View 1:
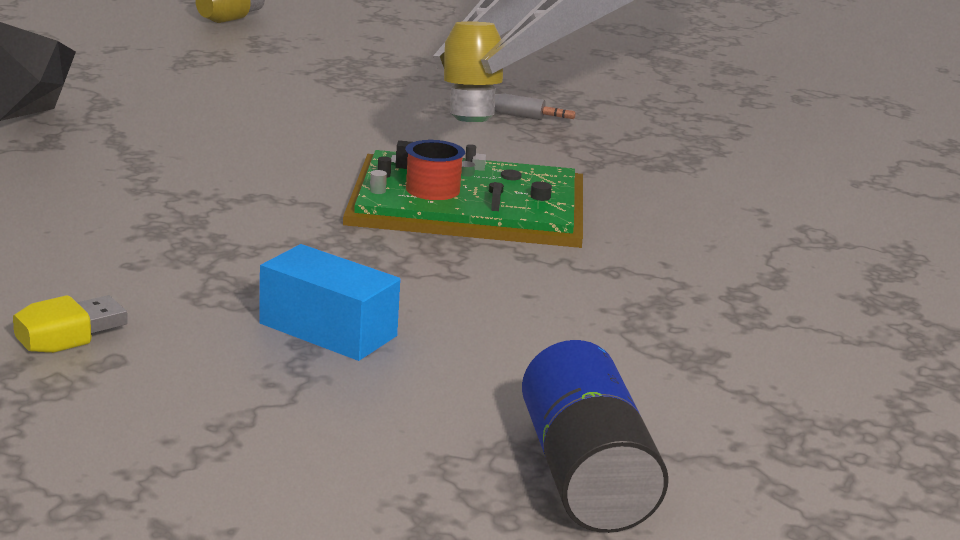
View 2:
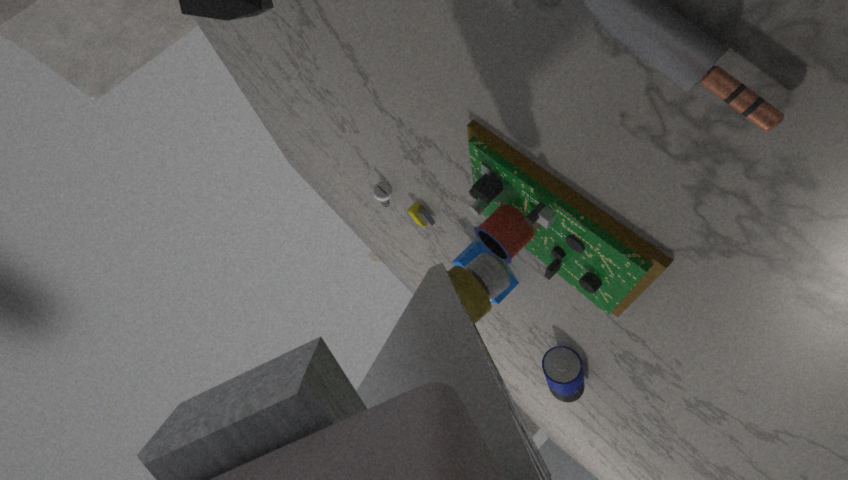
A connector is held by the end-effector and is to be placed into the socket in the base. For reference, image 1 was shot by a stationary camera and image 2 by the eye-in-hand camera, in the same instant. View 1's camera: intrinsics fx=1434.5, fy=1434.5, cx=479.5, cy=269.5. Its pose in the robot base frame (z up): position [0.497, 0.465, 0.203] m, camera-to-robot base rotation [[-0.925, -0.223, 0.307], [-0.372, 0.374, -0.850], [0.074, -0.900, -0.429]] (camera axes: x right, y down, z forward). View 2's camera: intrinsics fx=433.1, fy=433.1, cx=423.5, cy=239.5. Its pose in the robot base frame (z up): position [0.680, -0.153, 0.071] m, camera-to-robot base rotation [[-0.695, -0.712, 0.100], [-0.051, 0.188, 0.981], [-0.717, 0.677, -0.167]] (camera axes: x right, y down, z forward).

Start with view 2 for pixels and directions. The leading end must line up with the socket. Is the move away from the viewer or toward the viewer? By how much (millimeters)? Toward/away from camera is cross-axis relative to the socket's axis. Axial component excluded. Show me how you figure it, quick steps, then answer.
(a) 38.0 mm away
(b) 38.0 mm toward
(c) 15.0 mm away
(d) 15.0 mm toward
View 2: leading end at [499, 266], socket at [492, 245]
View 1: leading end at [472, 119], socket at [435, 150]
Let g be the gap along the axis, d the offset away from view 2's camera, and s the offset downward in view 2
s ≈ 7.8 mm
In view 2 it looks 4.0 mm out along the axis: 0.96 g + 0.27 d - 0.01 s = 4.0
In view 1 it looks 11.9 mm out along the axis: 0.93 g - 0.33 d - 0.12 s = 11.9
Solving: g = 8.5 mm, d = -15.0 mm
So: c
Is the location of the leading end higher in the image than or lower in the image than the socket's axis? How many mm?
7.8 mm lower
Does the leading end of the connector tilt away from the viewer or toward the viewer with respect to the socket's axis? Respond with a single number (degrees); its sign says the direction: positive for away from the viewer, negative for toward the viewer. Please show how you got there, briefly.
If it were straight, the connector would be seen about 76° from end-on
It's seen about 67° from end-on
Its back end leans 76 - 67 = 9° toward the viewer, so its leading end points away from the viewer
So: 9
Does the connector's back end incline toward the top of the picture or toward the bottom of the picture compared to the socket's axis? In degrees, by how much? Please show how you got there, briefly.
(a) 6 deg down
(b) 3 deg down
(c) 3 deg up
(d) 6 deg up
Leading end at [499, 266]
10 mm back along its center line: [479, 282]
If it were straight, that would be at [480, 284]
The difference has a component of 2.7 px toward the top of the picture
At about 2.71 px/mm, that's 2.7 / 2.71 = 1.0 mm
Its back end leans asin(1.0 / 10) = 6° that way, so its leading end points toward the bottom of the picture
So: d
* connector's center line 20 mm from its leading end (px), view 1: [473, 63]
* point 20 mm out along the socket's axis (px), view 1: [439, 96]
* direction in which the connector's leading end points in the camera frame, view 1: [-0.03, 0.96, 0.26]
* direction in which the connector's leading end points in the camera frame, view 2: [0.77, -0.56, 0.30]
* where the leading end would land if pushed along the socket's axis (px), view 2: [514, 251]
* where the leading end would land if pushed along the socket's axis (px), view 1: [470, 141]
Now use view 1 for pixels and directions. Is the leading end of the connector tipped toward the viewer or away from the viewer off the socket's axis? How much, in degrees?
10 deg toward
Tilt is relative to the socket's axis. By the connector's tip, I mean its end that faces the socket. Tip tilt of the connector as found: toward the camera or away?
As found, the tip is tilted 10° toward the camera.
